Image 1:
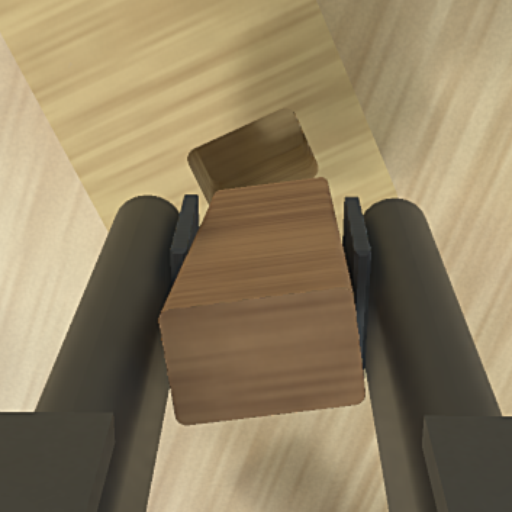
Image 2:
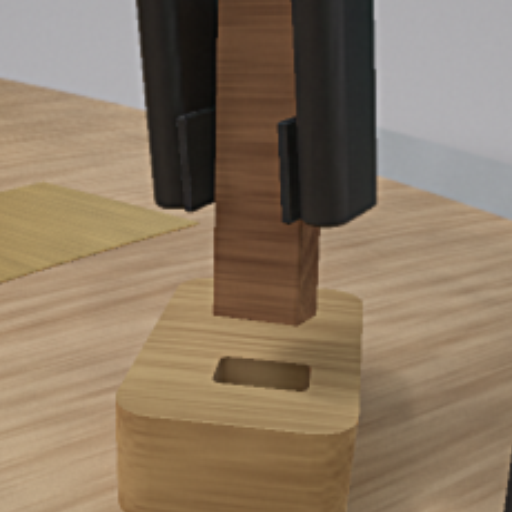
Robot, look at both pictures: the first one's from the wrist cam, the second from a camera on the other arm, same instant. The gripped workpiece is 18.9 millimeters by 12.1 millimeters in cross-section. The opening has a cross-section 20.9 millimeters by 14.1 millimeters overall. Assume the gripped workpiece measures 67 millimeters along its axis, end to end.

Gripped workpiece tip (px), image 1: [274, 219]
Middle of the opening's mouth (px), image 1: [253, 163]
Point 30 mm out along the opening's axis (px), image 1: [266, 215]
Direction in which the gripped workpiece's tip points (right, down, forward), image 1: [0.01, -0.21, 0.98]
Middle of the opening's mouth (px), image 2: [262, 373]
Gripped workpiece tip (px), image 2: [265, 314]
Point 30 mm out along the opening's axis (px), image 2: [271, 242]
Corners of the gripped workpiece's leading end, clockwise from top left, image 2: [211, 315], [235, 304], [317, 314], [297, 326]
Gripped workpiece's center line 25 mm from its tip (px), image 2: [268, 194]
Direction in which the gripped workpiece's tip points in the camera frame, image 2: [-0.02, 0.92, 0.39]
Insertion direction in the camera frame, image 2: [-0.05, 0.85, 0.53]
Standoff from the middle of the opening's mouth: 1.6 cm
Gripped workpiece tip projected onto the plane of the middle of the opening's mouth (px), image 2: [260, 384]
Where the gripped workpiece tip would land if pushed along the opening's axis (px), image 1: [267, 191]
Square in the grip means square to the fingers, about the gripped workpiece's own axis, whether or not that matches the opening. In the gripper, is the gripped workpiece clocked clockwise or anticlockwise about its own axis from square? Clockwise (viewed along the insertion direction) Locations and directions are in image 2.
Anticlockwise
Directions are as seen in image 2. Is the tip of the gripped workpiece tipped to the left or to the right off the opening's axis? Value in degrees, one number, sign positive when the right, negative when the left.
1.8
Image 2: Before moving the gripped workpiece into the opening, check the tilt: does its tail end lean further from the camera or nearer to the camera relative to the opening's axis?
Further
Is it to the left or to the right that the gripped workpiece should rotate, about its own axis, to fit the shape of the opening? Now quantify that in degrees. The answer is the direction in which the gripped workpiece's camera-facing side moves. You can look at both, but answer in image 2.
16.4° right
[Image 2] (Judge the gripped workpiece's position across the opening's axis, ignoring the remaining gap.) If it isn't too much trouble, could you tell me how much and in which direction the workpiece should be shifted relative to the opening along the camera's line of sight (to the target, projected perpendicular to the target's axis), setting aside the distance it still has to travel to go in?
6 mm away from the camera
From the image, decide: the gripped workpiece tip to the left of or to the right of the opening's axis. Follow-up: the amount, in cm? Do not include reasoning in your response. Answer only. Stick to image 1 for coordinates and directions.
0.1 cm right
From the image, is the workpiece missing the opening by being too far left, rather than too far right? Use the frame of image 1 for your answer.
No
